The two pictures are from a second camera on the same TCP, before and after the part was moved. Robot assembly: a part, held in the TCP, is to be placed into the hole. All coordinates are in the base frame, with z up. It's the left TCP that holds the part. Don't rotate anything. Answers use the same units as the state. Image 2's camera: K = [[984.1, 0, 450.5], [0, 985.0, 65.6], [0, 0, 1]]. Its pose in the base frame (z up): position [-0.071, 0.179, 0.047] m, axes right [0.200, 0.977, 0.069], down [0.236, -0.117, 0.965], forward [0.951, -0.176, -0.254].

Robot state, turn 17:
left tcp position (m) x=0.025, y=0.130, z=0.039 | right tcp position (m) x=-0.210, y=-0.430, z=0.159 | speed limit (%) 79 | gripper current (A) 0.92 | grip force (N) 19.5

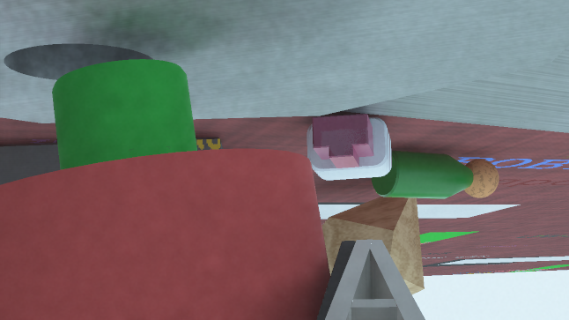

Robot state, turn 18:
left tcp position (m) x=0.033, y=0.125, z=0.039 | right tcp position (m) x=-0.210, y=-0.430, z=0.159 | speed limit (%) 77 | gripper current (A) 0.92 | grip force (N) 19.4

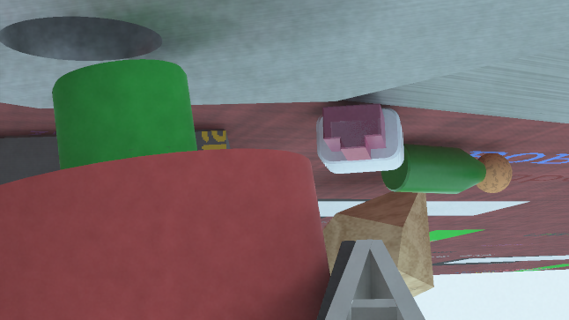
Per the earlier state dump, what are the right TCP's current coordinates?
x=-0.210, y=-0.430, z=0.159
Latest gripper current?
0.92 A
